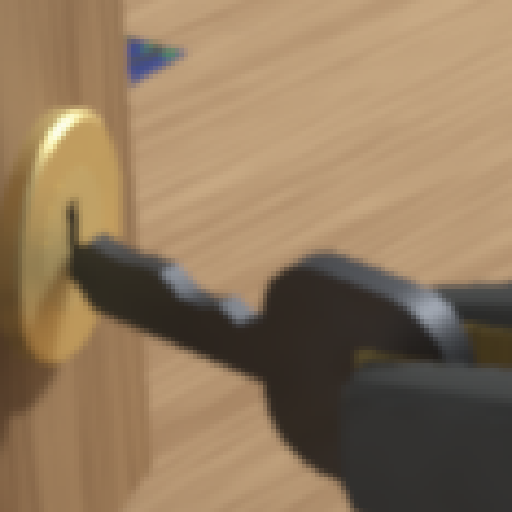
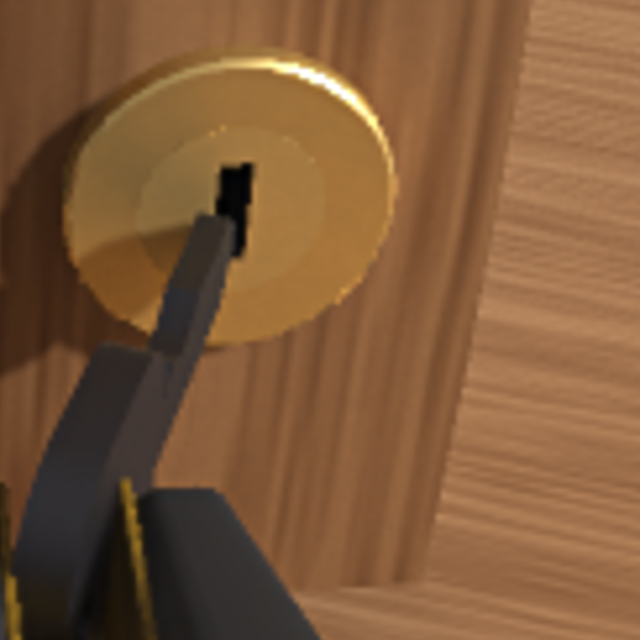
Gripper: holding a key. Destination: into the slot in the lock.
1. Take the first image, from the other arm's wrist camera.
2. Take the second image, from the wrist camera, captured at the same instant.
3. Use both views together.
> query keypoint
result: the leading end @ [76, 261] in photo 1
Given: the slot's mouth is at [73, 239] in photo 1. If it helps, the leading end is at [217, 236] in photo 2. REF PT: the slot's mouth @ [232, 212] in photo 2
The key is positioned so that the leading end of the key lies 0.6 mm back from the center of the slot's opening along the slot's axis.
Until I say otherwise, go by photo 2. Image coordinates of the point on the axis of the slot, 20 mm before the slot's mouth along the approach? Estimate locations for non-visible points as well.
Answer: [281, 378]
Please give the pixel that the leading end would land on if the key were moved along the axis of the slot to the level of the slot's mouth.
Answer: [216, 232]
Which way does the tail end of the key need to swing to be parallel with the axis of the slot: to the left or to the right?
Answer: right
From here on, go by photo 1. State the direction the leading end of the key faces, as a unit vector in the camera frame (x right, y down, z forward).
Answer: [-0.72, -0.37, 0.59]
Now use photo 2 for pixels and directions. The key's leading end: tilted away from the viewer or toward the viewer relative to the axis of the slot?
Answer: away
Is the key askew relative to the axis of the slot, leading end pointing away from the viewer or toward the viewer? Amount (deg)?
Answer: away, 7 deg
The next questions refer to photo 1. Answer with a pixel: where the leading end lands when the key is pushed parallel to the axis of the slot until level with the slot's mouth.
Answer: [70, 260]
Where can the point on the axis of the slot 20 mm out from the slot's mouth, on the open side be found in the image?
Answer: [269, 268]
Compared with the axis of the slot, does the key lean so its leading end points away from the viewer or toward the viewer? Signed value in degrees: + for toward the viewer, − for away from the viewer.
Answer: -18
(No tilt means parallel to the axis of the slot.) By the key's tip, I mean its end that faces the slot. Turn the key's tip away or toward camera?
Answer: toward
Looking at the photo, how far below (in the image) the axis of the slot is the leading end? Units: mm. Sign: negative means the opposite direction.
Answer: 2.0
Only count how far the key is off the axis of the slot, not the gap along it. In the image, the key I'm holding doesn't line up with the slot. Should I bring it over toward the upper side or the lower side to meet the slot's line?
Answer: upper
